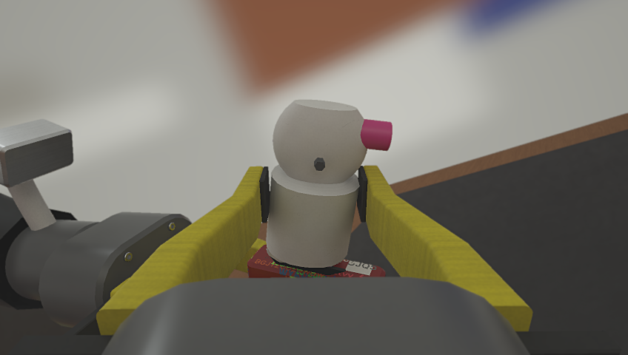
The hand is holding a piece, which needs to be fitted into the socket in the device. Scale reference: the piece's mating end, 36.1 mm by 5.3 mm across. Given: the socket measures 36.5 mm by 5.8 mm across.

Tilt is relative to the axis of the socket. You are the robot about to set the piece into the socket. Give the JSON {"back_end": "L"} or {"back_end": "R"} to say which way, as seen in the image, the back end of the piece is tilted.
{"back_end": "R"}
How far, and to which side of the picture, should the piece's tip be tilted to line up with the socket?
7° to the right
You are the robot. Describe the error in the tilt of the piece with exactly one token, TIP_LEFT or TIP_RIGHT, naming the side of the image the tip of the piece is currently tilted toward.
TIP_LEFT
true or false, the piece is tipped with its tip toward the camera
false
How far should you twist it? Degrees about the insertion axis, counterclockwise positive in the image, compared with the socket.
-21
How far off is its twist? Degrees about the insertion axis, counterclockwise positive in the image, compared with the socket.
+21
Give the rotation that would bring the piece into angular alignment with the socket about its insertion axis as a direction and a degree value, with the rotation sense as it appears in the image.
clockwise 21 deg
